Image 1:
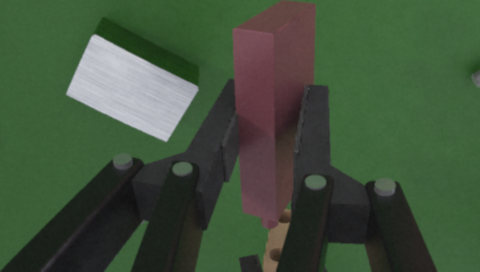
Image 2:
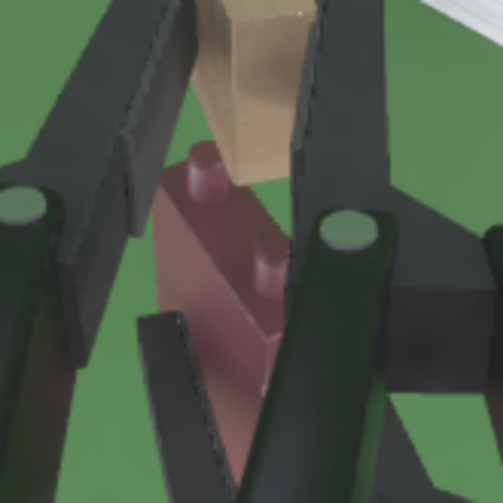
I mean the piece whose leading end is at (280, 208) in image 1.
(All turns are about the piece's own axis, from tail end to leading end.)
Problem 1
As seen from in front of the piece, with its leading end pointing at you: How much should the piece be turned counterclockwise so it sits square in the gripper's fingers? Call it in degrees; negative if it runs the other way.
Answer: -15
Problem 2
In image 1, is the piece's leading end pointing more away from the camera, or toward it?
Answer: Away
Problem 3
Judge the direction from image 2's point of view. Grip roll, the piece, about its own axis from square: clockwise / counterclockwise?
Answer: Counterclockwise
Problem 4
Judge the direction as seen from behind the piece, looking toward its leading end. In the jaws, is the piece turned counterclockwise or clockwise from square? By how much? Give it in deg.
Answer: 15° clockwise
